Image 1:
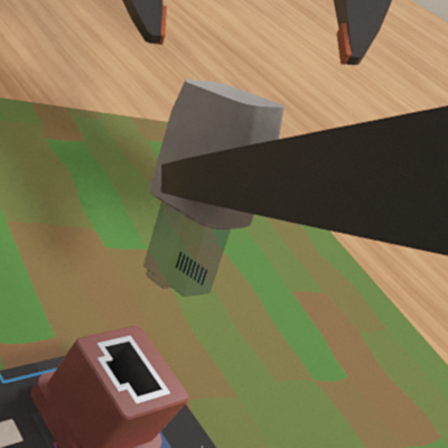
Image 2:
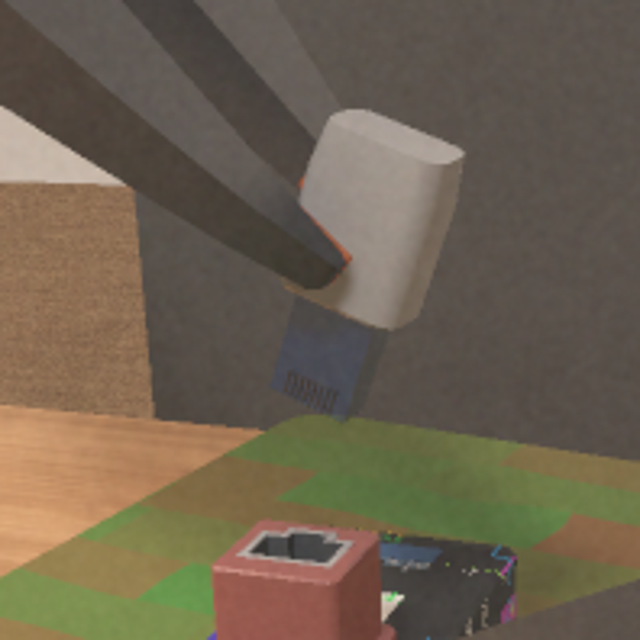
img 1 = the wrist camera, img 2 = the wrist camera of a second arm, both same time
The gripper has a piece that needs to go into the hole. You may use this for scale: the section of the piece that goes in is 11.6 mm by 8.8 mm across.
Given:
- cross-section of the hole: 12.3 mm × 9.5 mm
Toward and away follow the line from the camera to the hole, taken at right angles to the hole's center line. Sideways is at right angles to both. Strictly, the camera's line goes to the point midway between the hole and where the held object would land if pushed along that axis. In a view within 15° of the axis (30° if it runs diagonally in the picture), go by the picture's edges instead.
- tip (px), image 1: (175, 280)
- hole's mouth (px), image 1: (133, 367)
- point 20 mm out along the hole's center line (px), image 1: (181, 305)
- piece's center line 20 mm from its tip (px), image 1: (205, 183)
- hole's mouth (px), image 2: (296, 548)
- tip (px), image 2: (316, 399)
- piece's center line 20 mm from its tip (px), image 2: (358, 263)
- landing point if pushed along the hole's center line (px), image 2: (322, 552)
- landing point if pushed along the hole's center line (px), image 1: (122, 351)
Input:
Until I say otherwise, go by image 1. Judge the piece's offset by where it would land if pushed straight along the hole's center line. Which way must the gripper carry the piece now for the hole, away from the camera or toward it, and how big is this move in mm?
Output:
Toward the camera, 1.8 mm.
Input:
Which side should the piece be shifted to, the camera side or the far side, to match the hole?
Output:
The camera side, 1.8 mm.
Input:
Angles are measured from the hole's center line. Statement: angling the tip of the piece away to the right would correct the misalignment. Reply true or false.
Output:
false
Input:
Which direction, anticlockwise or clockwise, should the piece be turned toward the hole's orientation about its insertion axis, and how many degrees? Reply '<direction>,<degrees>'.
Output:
anticlockwise,4
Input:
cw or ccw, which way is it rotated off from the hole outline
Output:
cw
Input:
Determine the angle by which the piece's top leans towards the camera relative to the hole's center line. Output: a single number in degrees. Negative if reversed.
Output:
-9
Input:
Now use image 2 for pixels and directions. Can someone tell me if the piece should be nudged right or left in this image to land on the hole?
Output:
It should be nudged left.
